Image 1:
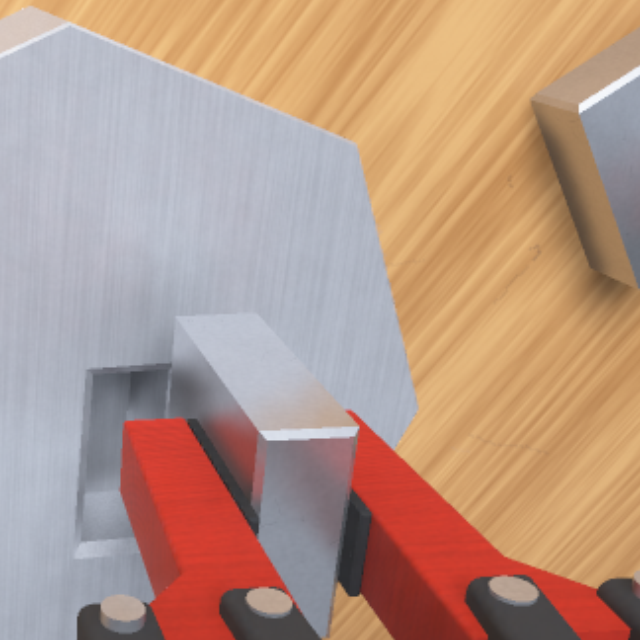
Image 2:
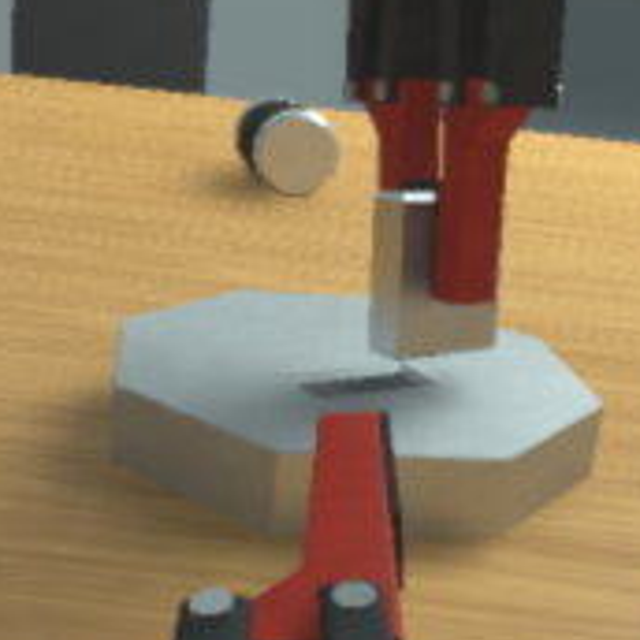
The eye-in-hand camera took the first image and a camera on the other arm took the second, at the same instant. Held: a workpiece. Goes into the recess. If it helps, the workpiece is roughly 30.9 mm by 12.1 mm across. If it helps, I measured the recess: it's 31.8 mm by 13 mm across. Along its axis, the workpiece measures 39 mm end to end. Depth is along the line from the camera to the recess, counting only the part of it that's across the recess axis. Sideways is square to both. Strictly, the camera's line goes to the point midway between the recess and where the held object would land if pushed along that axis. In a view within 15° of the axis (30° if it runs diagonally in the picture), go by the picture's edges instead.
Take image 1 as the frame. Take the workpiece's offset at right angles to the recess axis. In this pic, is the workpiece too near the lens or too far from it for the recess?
Too near
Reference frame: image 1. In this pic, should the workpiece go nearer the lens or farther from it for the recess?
Farther
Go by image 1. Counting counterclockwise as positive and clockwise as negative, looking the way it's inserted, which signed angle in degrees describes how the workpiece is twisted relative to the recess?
2°
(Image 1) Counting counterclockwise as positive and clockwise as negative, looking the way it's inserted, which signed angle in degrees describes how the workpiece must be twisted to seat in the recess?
-2°
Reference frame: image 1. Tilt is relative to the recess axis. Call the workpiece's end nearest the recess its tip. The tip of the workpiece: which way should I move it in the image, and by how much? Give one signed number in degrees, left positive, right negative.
6°
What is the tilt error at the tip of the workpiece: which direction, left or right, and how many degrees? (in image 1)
Right, 6°
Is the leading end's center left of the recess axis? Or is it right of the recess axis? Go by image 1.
right
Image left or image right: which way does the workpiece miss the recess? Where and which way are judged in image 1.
Image right
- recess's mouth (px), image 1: (128, 463)
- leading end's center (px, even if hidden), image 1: (206, 405)
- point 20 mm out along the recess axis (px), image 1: (175, 526)
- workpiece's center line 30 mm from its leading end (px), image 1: (272, 504)
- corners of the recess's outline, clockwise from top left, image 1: (97, 379), (174, 373), (157, 541), (84, 548)
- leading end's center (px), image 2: (432, 350)
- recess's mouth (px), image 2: (362, 379)
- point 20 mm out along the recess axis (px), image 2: (371, 303)
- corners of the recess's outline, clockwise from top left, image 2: (295, 376), (400, 365), (428, 382), (320, 395)
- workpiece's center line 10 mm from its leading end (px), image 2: (434, 311)
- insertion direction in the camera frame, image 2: [-0.10, 0.95, 0.31]
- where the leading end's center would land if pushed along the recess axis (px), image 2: (427, 385)
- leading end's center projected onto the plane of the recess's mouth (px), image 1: (182, 381)
